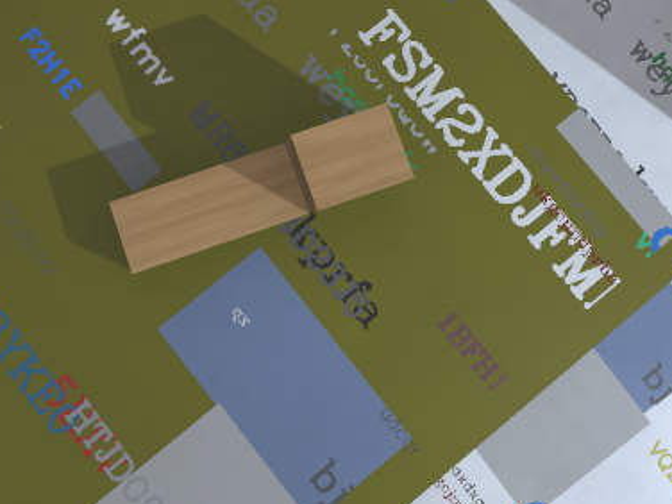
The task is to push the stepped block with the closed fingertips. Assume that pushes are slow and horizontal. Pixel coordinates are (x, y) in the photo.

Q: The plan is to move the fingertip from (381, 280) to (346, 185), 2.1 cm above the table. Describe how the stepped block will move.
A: It slides, and turns counterclockwise by about 20° (seen from above).
